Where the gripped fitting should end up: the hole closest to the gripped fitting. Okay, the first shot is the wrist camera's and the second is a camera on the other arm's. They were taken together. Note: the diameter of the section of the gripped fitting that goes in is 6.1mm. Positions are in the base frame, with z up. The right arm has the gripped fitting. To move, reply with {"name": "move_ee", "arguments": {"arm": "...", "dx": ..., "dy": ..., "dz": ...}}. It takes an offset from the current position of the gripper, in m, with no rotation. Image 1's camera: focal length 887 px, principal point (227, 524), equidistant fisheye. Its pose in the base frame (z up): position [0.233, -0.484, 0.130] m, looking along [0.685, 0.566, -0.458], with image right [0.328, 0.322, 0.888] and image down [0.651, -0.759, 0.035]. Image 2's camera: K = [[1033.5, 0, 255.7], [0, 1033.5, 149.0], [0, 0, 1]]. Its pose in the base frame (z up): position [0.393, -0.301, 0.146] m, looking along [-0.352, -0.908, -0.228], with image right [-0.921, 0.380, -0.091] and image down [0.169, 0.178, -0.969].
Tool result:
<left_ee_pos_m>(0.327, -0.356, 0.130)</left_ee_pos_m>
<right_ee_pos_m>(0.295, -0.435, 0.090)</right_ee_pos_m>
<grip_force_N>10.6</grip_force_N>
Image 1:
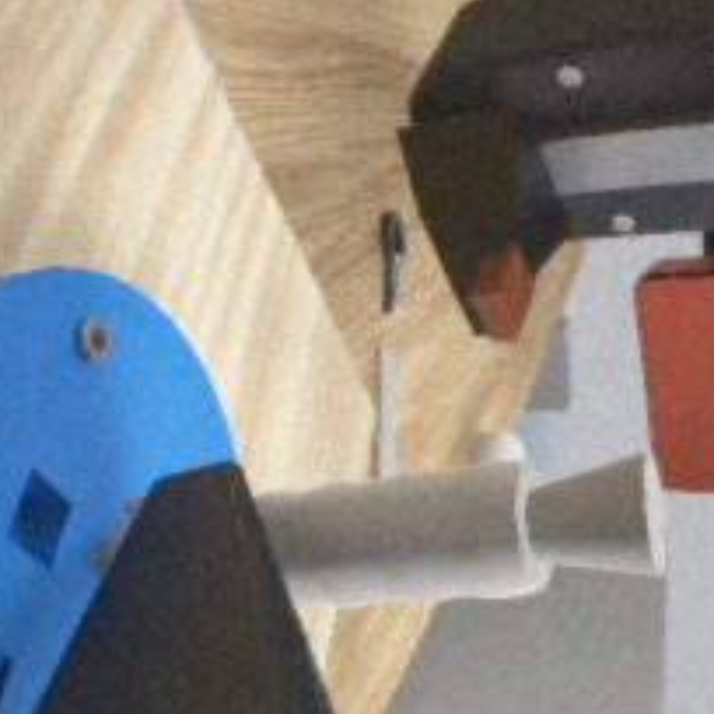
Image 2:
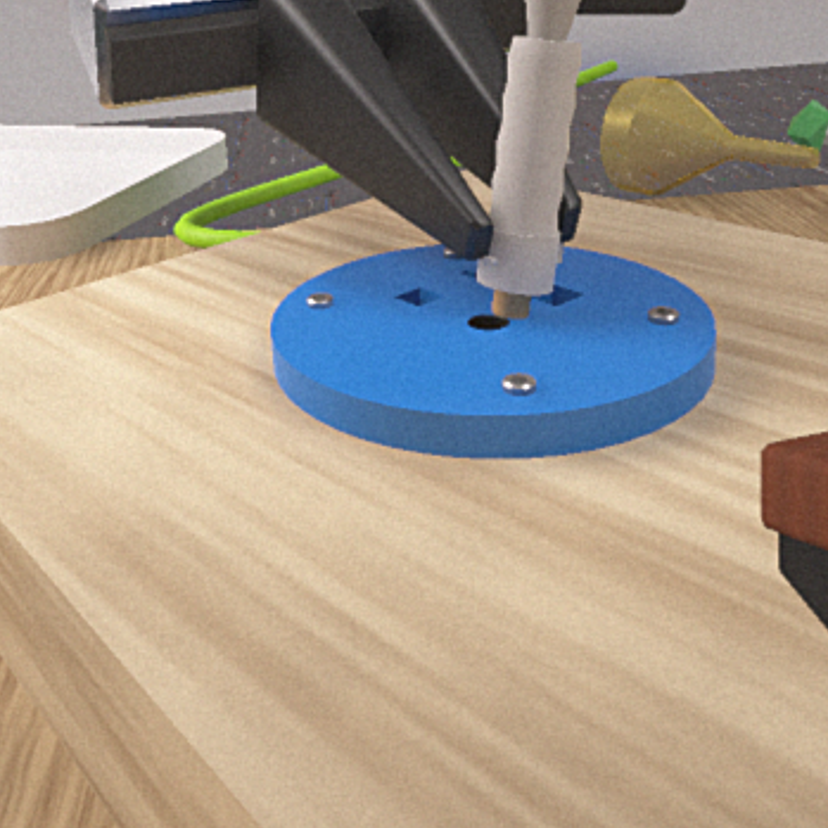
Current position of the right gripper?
(0.295, -0.435, 0.090)
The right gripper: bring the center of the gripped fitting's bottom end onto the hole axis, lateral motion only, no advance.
{"name": "move_ee", "arguments": {"arm": "right", "dx": 0.004, "dy": 0.000, "dz": 0.000}}
